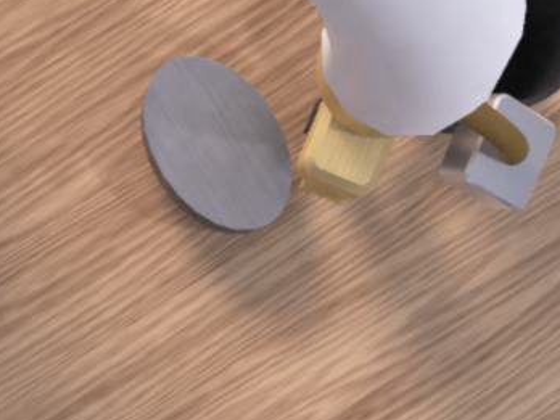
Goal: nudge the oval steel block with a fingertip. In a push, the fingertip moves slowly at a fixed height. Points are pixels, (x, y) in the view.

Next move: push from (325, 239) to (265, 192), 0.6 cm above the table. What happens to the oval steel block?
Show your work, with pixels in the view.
In the view, it goes mostly left.
The center of mass is at (214, 146). Projected to the push's height, it's at (211, 149).
The push's line passes through the center of mass.
Pushing left, through the center of mass, slides it with almost no turn.
Answer: It slides along with almost no turn.
